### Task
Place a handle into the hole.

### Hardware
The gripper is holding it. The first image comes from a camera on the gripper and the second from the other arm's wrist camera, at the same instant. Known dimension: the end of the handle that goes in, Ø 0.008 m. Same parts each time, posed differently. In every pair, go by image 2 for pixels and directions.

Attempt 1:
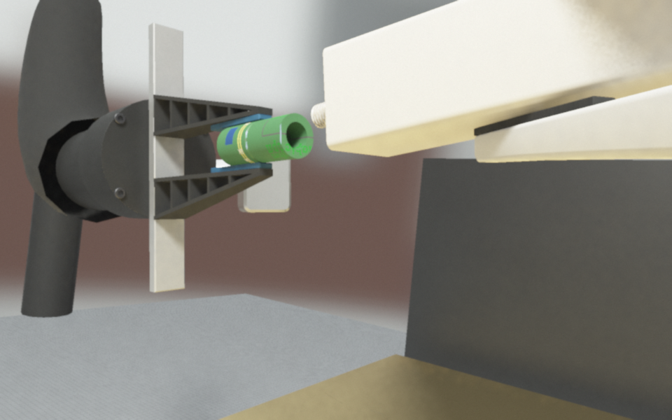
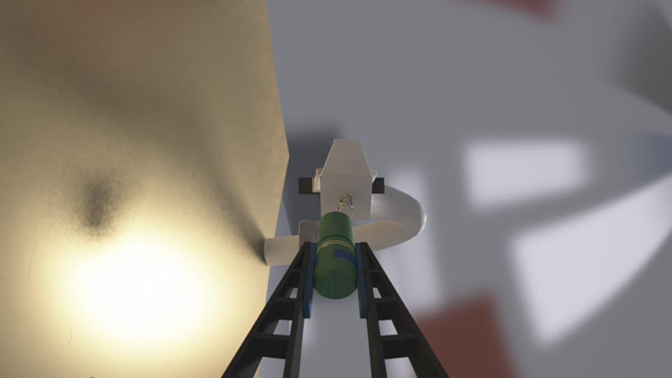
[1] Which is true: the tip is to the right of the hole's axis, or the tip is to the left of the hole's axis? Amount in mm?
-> 5 mm right
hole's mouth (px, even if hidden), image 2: [335, 225]
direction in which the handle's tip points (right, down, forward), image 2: [-0.05, 0.42, -0.91]

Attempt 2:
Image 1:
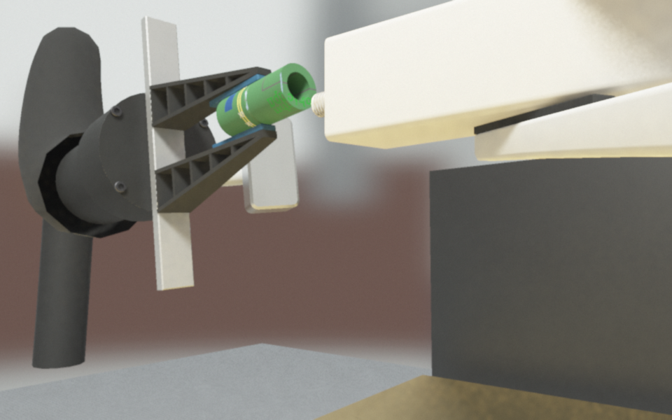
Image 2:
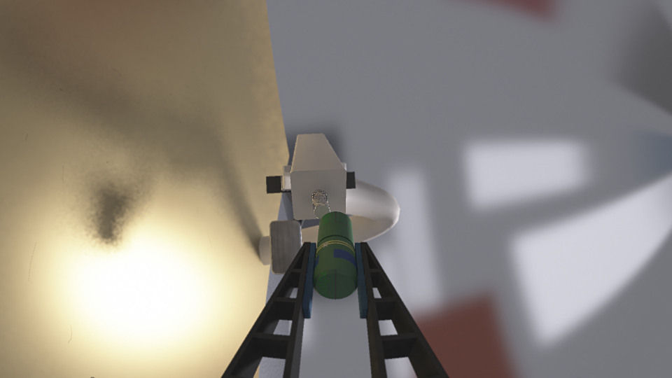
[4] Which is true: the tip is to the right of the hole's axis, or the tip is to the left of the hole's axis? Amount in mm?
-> 7 mm left
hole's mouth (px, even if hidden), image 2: [335, 225]
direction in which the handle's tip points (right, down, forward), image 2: [0.14, 0.42, -0.89]

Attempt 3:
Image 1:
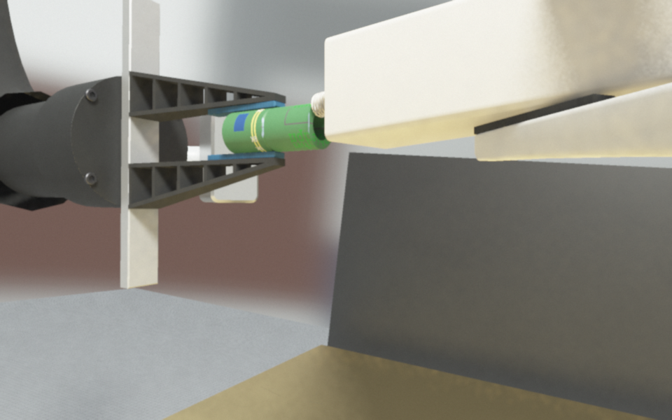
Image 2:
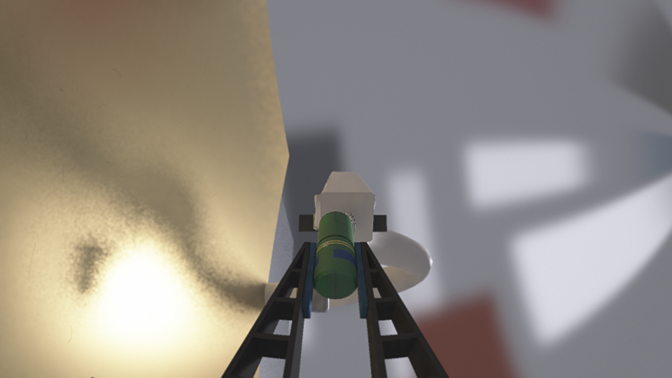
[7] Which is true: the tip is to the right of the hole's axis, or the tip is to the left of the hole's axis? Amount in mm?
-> 6 mm right
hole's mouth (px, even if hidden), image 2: [335, 225]
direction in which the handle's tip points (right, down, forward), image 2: [-0.01, 0.21, -0.98]
